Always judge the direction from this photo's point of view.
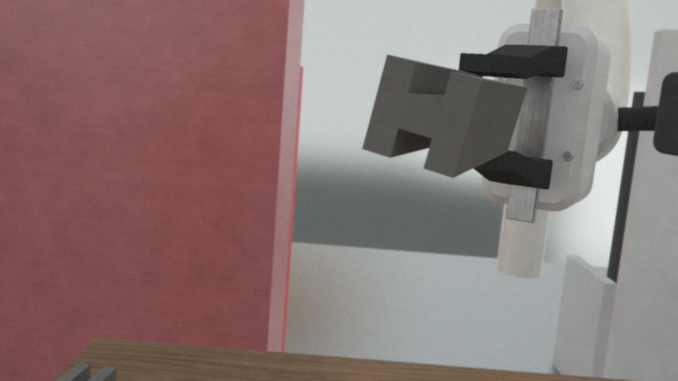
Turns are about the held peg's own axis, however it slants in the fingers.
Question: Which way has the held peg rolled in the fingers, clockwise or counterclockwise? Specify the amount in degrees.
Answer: 11° clockwise
